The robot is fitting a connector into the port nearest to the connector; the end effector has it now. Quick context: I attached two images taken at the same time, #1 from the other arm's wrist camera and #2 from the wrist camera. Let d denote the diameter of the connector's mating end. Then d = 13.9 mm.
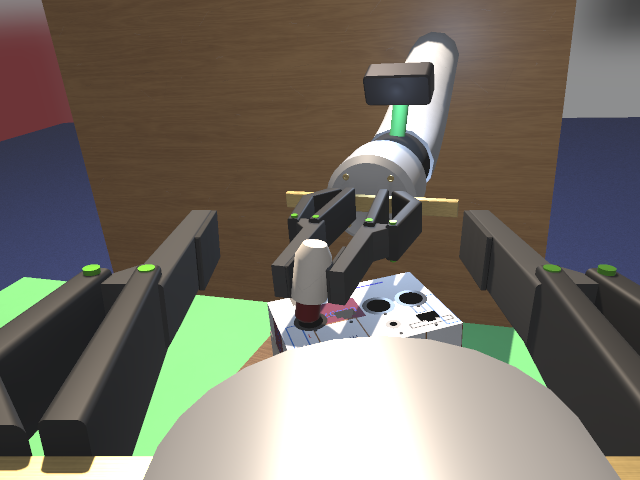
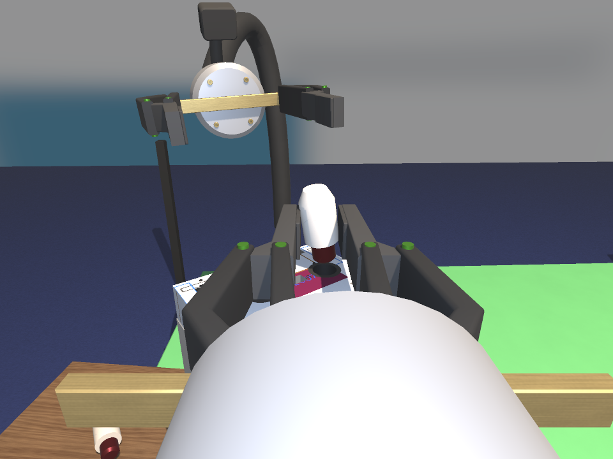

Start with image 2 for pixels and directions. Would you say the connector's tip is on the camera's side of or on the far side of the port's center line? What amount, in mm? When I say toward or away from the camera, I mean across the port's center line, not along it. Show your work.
Image 2: tip at (324, 259), port at (324, 269)
Image 1: tip at (306, 318), port at (310, 321)
Let g be the gap along the axis, d the offset away from image 2's camera, and s the offset to the right in image 2
s ≈ -0.1 mm
In image 2 it looks 6.3 mm out along the axis: 0.88 g + 0.47 d = 6.3
In image 1 it looks 1.6 mm out along the axis: 0.84 g - 0.49 d + 0.25 s = 1.6
Solving: g = 4.7 mm, d = 4.7 mm
Answer: 4.7 mm to the far side
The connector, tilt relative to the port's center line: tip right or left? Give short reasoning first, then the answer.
Tip at (324, 259)
30 mm back along its center line: (318, 214)
If it were straight, that would be at (325, 211)
The difference has a component of 7.1 px left
At about 1.78 px/mm, that's 7.1 / 1.78 = 4.0 mm
Its top leans asin(4.0 / 30) = 8° that way, so its tip points right
Answer: right
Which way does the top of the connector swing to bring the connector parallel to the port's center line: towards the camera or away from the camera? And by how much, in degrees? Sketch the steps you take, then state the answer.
If it were straight, the connector would be seen about 64° from end-on
It's seen about 57° from end-on
Its top leans 64 - 57 = 7° towards the camera, so its tip points away from the camera
Answer: 7 degrees away
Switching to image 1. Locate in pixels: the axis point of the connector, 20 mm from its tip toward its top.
(310, 286)
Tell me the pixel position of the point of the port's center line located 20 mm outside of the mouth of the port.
(307, 291)
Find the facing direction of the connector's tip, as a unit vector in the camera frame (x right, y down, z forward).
[-0.10, 0.93, 0.35]
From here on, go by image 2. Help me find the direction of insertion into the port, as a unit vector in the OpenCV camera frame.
[0.00, 0.94, 0.35]
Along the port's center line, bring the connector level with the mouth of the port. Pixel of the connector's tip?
(324, 265)
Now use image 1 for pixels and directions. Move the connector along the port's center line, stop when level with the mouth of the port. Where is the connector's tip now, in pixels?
(307, 325)
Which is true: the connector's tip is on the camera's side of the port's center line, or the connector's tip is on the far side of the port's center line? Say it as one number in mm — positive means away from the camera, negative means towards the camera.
-4.2
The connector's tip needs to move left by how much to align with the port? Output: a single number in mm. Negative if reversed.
-2.1
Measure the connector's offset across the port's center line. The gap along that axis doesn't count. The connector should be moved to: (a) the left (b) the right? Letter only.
b
